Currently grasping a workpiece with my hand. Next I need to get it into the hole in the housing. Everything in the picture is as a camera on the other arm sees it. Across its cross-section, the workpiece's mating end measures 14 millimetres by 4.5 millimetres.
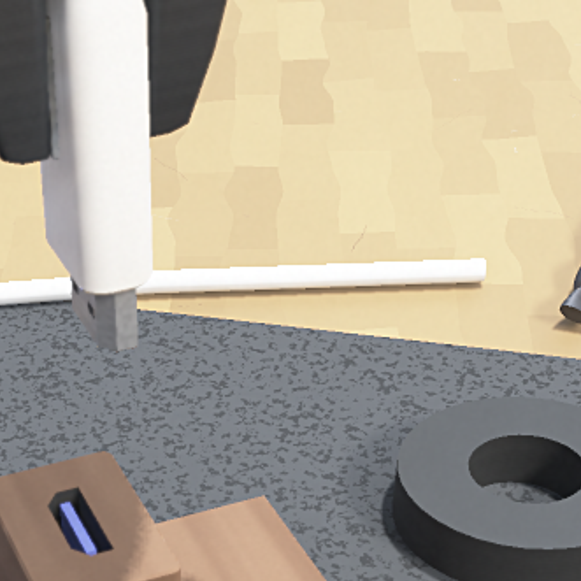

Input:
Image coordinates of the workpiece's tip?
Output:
(101, 324)
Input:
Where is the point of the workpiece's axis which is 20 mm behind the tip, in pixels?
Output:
(93, 172)
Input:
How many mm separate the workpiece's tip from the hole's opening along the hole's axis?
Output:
25 mm
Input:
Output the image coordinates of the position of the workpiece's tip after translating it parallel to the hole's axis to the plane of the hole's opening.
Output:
(110, 488)
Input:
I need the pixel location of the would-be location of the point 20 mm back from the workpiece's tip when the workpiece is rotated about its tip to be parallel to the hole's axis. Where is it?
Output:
(93, 172)
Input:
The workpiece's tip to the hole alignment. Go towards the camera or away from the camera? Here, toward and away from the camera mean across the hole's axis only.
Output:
Towards
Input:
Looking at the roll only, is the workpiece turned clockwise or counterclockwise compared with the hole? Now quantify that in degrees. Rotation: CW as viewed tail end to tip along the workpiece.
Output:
0 degrees
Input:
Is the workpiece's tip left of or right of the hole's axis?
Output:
Right
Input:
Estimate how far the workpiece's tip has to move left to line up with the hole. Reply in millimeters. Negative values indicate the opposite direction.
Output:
5
